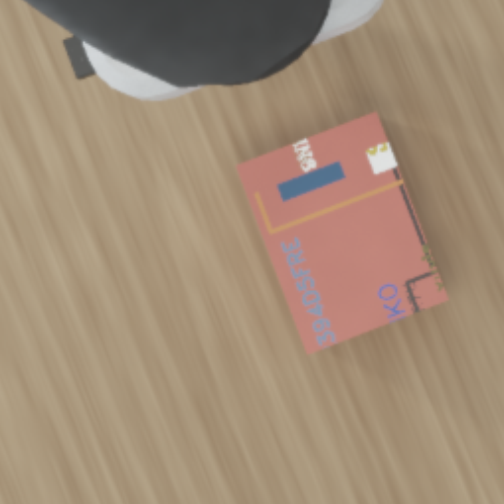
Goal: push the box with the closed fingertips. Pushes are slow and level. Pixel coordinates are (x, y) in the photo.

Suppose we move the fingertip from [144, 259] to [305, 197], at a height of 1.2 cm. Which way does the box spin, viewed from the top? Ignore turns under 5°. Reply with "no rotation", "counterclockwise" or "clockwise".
clockwise
